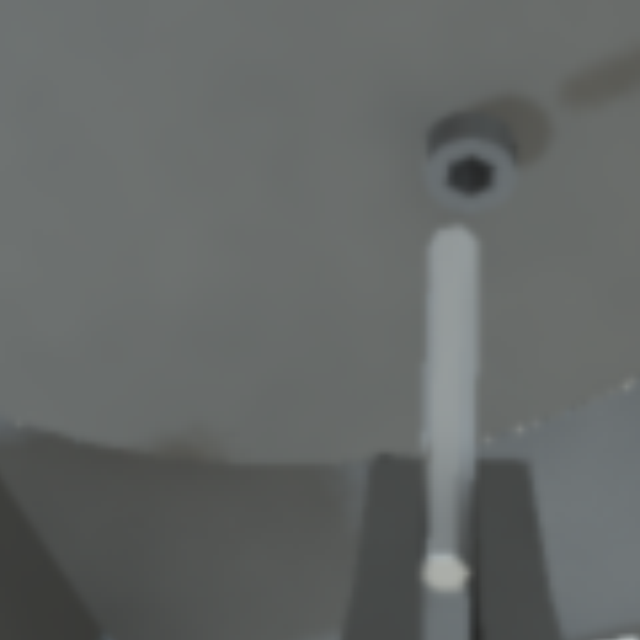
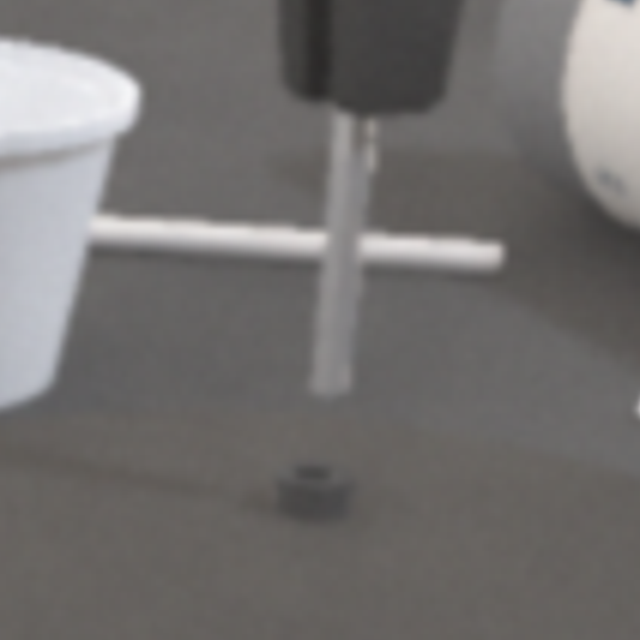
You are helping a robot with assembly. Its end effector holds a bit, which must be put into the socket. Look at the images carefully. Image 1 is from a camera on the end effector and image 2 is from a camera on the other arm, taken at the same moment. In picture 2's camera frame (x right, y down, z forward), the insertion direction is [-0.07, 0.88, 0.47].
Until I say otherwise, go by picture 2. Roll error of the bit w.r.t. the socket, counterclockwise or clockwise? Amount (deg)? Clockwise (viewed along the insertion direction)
Hard to tell from this view: probably between 36° clockwise and 6° clockwise. A closer look or another angle would help.

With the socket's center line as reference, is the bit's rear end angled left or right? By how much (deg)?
Right, 1°

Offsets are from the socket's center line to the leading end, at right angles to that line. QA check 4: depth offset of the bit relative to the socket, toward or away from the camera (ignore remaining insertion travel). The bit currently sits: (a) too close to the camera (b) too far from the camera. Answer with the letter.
a

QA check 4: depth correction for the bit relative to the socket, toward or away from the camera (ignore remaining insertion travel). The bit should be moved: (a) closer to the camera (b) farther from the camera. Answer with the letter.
b

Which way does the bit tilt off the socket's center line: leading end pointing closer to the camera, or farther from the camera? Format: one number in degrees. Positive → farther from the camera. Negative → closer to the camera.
1

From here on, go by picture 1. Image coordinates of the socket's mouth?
(470,176)

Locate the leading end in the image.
(453,242)

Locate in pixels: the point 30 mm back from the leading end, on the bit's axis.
(445,555)

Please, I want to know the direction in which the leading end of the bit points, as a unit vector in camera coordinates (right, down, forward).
[0.03, -0.55, 0.84]

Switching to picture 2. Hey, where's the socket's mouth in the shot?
(314,473)

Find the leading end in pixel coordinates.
(329,392)

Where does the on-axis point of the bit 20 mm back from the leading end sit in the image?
(351,162)

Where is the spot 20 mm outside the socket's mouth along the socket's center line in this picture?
(330,248)

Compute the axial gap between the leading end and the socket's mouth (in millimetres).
7.7 mm

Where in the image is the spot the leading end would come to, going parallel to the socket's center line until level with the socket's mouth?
(323,477)

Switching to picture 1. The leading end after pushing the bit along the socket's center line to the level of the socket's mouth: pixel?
(452,175)
